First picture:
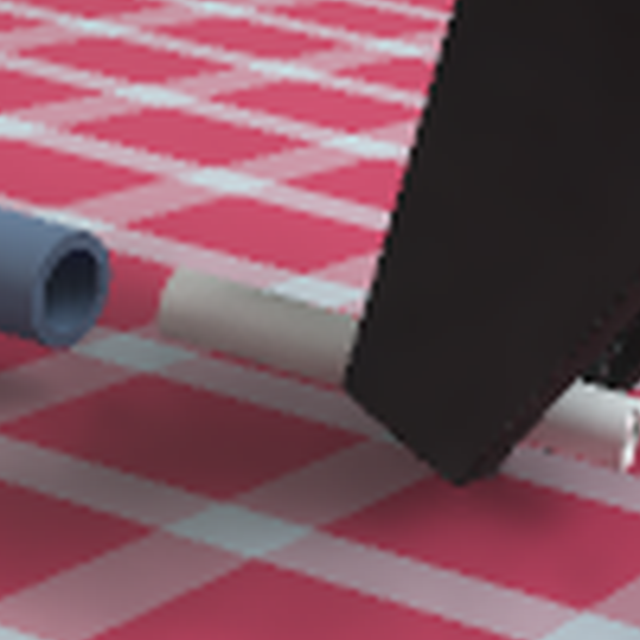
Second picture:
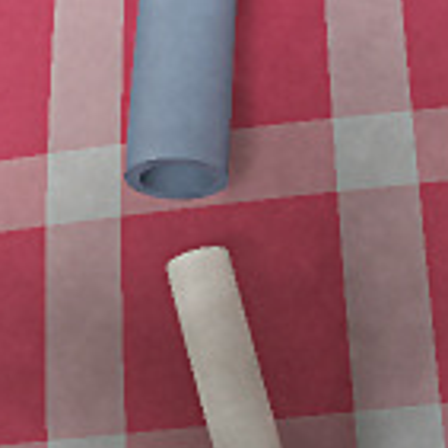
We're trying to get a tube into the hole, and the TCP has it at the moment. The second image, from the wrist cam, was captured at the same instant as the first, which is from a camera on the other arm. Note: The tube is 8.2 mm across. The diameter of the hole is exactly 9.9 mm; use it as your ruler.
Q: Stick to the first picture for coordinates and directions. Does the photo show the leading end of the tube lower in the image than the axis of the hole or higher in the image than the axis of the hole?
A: higher

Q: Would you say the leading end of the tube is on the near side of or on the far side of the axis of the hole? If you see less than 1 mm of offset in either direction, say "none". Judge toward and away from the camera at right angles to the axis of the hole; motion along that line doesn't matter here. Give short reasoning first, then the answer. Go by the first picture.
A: The first picture: tip at (172, 300), hole at (71, 290)
The second picture: tip at (197, 259), hole at (176, 179)
Let g be the gap along the axis, d the offset away from the first picture's camera, and s the offset downward in the first picture
s ≈ -2.2 mm
In the first picture it looks 11.1 mm out along the axis: 0.8 g + 0.6 d = 11.1
In the second picture it looks 3.1 mm across the axis (right is positive): 1.0 d - 0.1 s = 3.1
Solving: g = 11.7 mm, d = 2.9 mm
Answer: far side

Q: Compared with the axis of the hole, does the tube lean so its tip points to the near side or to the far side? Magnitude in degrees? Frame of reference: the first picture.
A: near side, 16°
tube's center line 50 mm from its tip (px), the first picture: (587, 422)
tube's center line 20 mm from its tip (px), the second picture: (237, 409)
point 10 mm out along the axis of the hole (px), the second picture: (173, 251)
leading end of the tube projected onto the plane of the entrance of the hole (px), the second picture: (200, 175)
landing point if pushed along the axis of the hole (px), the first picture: (92, 276)

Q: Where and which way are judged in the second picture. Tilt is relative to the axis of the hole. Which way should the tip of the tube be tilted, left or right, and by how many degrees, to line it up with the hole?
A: Right, 16 degrees
